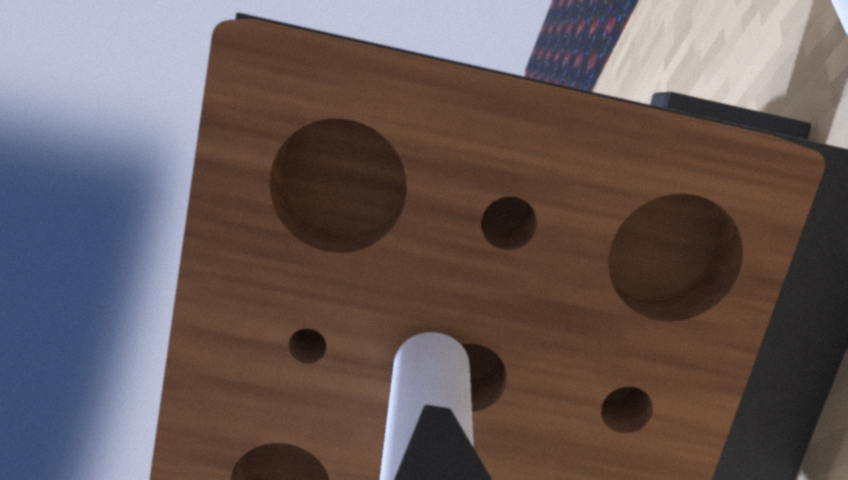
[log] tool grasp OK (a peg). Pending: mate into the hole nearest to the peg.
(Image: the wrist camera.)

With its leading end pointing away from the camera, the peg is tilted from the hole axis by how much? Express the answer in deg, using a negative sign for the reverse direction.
-5

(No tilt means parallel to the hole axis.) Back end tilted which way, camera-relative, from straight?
Away from the camera.

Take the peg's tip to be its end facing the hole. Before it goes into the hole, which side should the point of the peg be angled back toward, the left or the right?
It should be angled back toward the left.

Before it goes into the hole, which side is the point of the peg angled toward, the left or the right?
It's angled toward the right.

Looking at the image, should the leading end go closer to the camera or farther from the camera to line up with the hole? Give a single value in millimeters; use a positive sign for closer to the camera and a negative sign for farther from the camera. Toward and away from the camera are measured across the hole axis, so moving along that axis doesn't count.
-5.9

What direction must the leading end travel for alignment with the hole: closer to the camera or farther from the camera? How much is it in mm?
Farther, 5.9 mm

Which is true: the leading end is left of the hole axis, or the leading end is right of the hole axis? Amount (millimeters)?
Left, 10.0 mm

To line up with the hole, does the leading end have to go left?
No
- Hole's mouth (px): (469, 378)
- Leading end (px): (431, 365)
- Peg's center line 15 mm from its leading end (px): (430, 395)
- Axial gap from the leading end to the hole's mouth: 2.8 mm
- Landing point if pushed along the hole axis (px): (431, 361)
